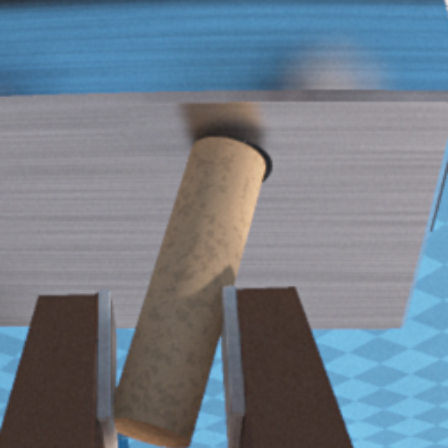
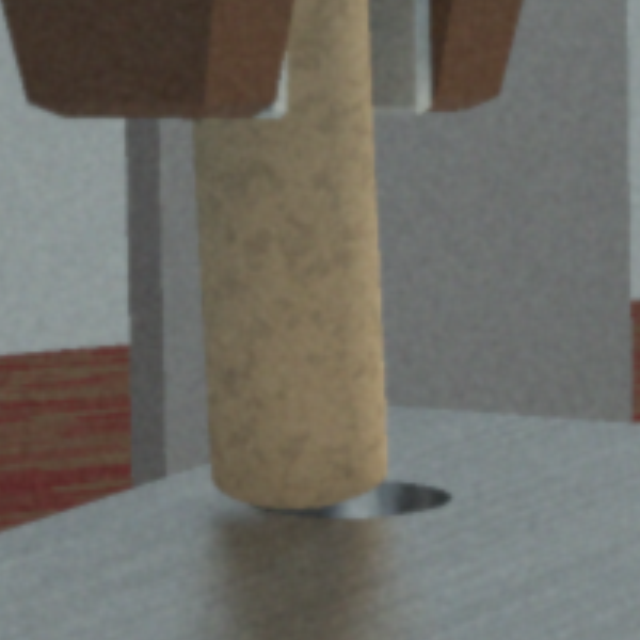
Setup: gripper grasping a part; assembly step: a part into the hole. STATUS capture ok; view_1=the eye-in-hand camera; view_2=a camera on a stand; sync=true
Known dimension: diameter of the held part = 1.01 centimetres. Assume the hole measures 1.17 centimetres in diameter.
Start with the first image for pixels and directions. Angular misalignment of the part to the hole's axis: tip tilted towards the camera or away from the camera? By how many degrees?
towards, 6°
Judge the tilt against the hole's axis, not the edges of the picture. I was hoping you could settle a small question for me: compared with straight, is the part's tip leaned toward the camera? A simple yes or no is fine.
Yes
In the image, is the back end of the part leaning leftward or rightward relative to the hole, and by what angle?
Leftward, 12°
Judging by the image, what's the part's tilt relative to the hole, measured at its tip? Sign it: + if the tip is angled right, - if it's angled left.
12°
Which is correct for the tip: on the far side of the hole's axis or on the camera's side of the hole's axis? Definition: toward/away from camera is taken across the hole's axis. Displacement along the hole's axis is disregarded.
camera's side
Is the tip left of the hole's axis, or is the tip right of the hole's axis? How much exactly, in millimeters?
left, 0.3 mm
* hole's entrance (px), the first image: [229, 166]
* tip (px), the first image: [227, 159]
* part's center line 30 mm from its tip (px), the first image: [167, 369]
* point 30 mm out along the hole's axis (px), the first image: [224, 367]
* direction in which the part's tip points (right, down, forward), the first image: [0.26, -0.86, 0.43]
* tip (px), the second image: [299, 472]
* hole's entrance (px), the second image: [349, 499]
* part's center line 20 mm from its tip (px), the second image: [283, 144]
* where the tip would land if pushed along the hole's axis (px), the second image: [299, 495]
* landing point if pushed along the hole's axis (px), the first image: [228, 151]
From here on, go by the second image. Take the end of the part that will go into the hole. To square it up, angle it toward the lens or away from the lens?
Toward the lens
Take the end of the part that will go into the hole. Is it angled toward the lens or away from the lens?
Away from the lens
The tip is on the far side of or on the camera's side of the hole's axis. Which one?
far side
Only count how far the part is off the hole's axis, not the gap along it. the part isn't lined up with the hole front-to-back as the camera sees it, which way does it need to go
forward, toward the camera
